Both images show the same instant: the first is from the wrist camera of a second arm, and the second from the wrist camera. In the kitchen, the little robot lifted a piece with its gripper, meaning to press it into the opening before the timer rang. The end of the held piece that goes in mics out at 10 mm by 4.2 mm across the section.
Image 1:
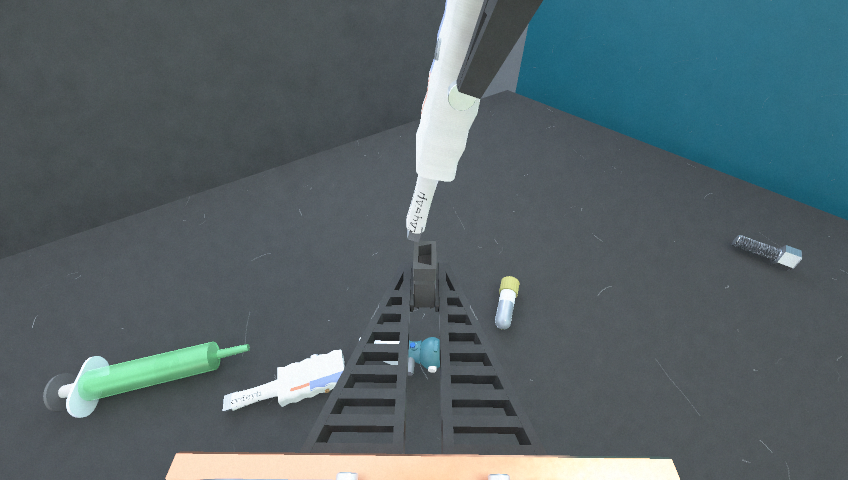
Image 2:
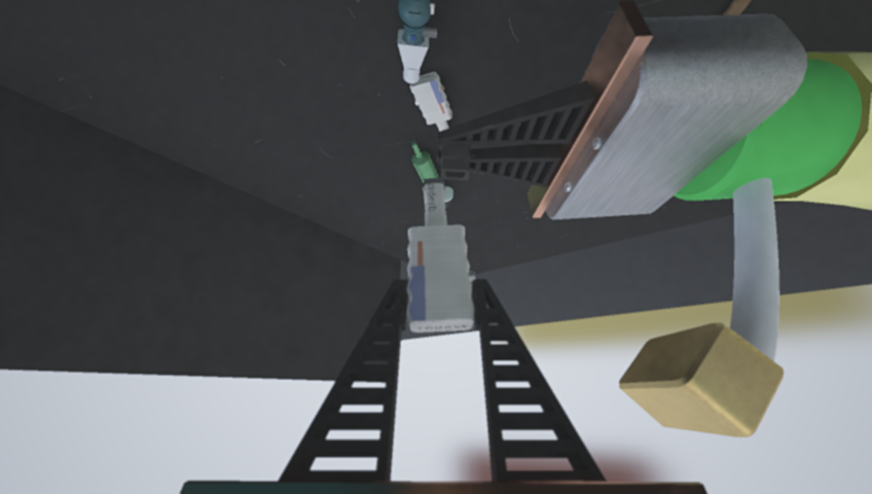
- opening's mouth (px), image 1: (424, 254)
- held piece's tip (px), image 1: (412, 232)
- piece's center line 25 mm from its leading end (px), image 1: (427, 178)
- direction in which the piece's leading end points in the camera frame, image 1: [-0.21, 0.66, 0.72]
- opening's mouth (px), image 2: (454, 174)
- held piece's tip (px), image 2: (433, 181)
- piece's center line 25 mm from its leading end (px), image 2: (435, 218)
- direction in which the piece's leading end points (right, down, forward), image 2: [-0.04, -0.80, 0.59]
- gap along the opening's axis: 1.0 mm
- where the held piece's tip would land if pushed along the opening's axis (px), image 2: (433, 179)
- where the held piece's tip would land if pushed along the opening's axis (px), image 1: (413, 234)
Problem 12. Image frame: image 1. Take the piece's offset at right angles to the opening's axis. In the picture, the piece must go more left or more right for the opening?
More right
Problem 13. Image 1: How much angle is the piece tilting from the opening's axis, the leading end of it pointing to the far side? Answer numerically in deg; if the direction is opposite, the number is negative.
5
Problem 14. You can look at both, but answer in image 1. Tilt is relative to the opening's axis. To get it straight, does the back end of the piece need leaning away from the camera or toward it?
Away from the camera
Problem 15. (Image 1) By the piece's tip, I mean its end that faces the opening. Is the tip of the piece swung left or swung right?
It's swung left.
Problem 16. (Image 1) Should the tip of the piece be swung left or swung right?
It should be swung right.
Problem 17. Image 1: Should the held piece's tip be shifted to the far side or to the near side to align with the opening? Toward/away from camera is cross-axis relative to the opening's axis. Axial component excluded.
near side
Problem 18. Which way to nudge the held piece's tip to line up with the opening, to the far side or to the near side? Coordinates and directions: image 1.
near side
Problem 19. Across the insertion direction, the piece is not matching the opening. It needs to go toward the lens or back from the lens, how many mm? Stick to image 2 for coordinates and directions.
Toward the lens, 4.4 mm.
